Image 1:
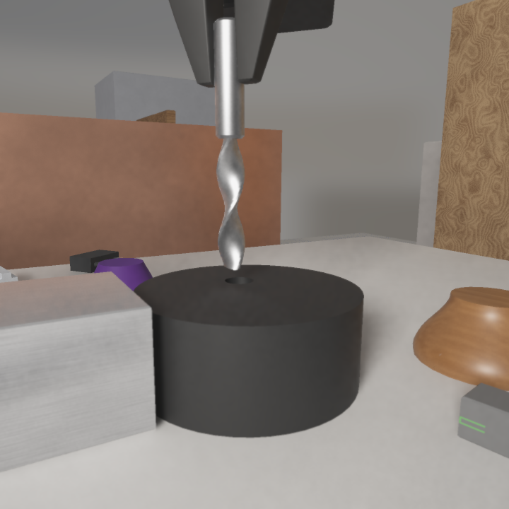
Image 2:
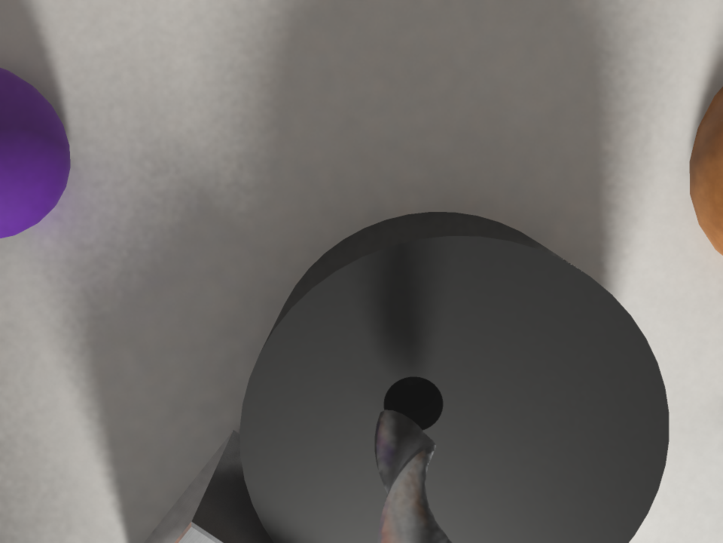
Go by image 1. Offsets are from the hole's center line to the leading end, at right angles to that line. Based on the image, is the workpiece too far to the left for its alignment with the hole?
Yes

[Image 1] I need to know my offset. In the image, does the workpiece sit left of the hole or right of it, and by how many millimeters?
Left of it, 3 mm

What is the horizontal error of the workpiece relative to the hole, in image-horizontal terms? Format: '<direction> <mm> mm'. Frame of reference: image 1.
left 3 mm

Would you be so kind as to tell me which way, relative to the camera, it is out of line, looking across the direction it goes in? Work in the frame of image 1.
Toward the camera

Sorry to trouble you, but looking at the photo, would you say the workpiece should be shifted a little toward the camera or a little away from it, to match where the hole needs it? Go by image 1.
away

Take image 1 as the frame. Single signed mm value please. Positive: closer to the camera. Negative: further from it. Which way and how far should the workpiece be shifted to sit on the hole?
-1

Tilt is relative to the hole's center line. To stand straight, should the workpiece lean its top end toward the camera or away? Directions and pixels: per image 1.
away

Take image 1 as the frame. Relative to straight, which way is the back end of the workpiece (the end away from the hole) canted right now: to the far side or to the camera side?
Camera side
